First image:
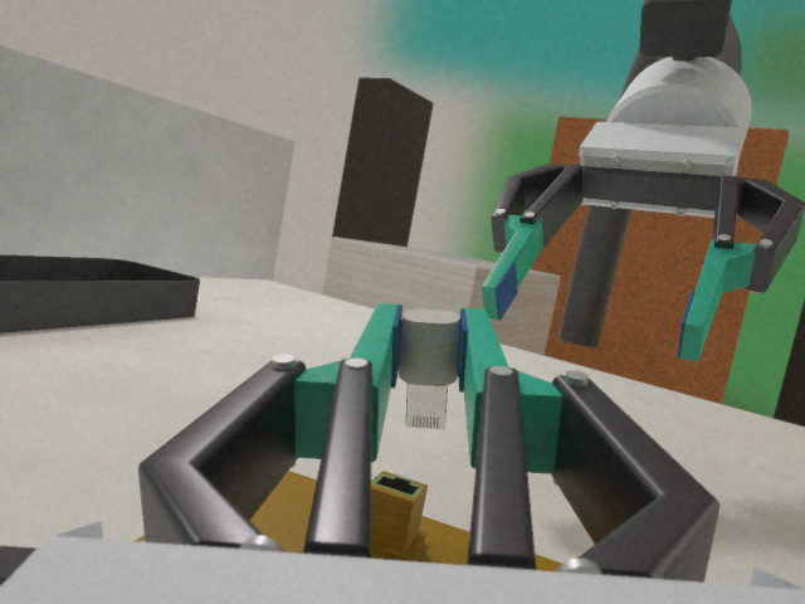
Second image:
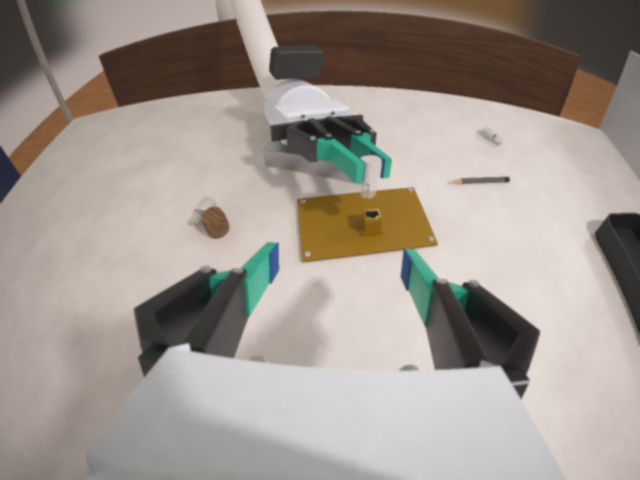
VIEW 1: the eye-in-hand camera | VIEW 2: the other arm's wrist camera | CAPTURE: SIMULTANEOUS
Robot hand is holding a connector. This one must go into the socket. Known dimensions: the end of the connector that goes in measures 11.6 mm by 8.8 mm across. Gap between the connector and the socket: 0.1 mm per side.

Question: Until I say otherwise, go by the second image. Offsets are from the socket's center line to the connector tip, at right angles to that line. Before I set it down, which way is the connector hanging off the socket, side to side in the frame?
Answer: Left

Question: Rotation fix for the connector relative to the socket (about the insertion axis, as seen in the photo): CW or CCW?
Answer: CW

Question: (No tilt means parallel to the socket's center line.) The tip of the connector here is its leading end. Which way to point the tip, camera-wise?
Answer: Away from the camera.

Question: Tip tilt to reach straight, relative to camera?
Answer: 12° away from the camera.

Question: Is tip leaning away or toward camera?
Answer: toward
